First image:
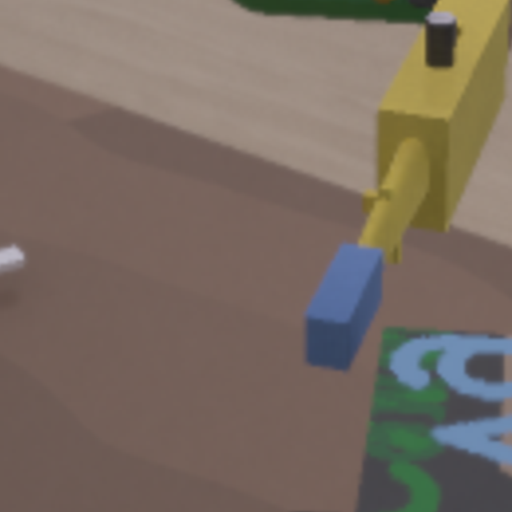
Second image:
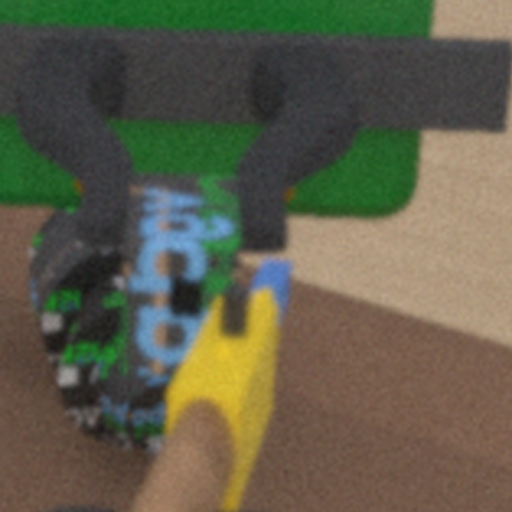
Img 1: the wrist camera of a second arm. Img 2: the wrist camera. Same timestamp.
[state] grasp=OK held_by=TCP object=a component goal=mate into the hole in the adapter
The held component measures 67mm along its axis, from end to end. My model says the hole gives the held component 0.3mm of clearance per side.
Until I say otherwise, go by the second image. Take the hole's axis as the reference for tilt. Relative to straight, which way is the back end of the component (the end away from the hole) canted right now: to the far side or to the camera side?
Camera side

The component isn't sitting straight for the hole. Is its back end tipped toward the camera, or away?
Toward

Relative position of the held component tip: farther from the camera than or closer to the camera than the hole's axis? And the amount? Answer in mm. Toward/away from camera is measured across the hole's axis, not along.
3 mm closer

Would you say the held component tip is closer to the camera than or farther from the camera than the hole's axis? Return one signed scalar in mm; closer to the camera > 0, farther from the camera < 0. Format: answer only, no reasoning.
+3

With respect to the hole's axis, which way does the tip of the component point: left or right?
right

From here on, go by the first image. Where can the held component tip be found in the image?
(325, 344)

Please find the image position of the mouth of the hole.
(465, 409)

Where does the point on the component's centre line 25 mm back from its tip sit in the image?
(418, 159)

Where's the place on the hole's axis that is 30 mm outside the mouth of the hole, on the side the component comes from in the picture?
(479, 205)

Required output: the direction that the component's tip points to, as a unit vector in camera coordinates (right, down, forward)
[-0.23, 0.49, -0.84]

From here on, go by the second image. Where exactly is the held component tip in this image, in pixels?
(276, 278)

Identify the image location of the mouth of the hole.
(186, 298)

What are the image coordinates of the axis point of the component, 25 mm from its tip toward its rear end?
(241, 361)

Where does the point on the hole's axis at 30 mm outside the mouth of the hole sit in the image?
(184, 437)

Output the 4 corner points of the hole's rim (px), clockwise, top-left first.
(170, 277), (203, 278), (201, 319), (169, 317)

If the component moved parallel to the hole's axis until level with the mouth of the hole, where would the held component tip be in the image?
(276, 272)

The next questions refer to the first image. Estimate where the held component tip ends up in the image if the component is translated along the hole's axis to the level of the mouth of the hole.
(323, 356)
